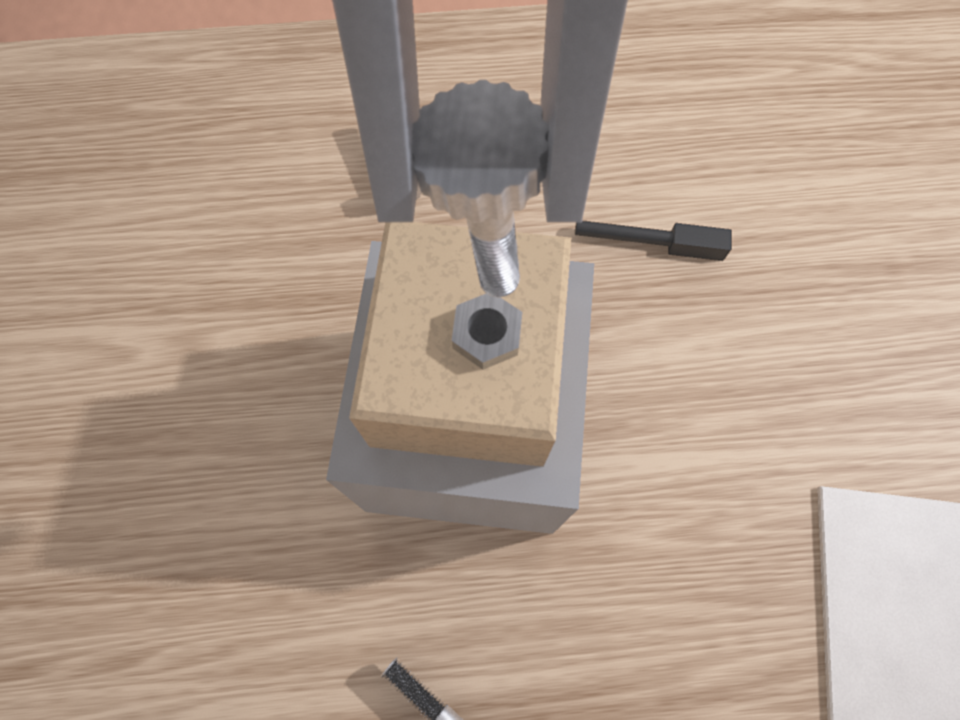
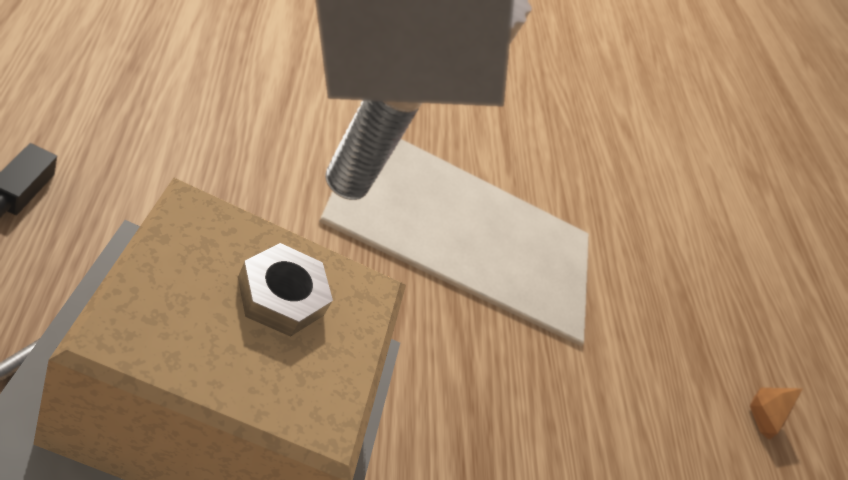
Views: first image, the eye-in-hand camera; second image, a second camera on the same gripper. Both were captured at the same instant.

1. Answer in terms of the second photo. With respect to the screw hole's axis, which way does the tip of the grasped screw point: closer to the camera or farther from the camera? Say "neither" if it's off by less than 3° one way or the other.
farther
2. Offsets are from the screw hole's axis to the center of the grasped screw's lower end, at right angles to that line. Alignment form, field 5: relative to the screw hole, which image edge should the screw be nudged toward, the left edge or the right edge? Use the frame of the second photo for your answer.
Left edge
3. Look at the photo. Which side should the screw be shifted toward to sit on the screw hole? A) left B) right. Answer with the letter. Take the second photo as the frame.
A
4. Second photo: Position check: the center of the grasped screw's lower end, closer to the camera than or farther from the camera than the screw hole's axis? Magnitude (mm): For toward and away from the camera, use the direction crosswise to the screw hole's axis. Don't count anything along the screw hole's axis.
farther, 2.3 mm
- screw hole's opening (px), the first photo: (487, 326)
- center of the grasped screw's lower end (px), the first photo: (499, 279)
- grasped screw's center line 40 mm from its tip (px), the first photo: (480, 152)
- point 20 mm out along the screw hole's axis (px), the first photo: (488, 288)
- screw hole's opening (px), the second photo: (289, 280)
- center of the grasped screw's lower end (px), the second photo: (346, 182)
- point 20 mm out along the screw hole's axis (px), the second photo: (325, 212)
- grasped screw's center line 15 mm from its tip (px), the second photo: (380, 122)
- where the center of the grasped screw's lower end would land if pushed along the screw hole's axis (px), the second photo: (297, 274)
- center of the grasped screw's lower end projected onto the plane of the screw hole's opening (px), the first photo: (496, 331)
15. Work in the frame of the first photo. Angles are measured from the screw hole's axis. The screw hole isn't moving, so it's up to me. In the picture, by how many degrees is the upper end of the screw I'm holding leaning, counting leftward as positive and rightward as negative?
5°
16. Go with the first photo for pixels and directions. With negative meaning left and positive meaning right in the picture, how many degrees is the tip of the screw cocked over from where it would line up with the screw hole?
5°
